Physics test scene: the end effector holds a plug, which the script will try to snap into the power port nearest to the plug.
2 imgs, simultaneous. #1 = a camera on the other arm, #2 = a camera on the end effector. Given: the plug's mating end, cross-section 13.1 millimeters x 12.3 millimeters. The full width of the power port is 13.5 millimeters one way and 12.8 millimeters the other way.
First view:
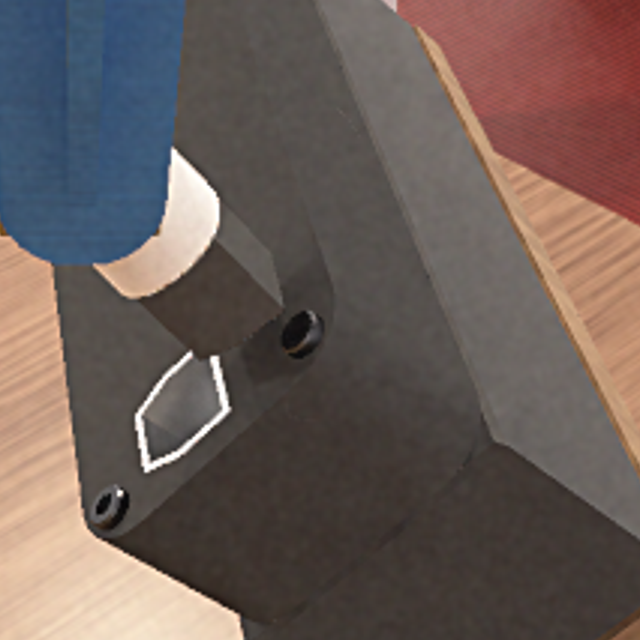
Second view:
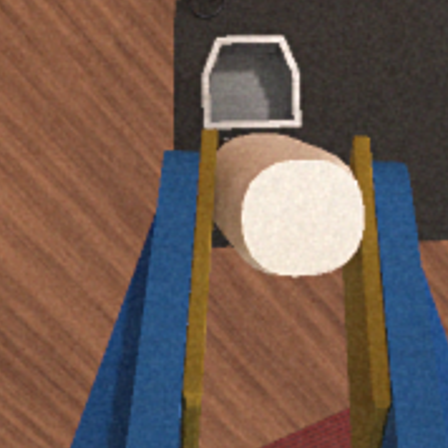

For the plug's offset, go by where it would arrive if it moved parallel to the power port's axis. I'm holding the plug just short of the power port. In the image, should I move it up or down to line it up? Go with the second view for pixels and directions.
up
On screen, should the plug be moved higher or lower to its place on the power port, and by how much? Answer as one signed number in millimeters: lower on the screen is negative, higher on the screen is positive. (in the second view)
+15.5 mm
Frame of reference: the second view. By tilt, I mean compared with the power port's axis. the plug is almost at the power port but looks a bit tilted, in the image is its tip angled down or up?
its tip is angled up.
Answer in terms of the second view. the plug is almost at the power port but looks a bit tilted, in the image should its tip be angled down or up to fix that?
its tip should be angled down.
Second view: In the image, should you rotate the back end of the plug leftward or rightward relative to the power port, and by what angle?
Leftward, 6°
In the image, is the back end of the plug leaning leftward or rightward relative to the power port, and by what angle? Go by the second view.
Rightward, 6°
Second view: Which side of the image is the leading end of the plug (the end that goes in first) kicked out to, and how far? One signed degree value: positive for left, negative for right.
6°
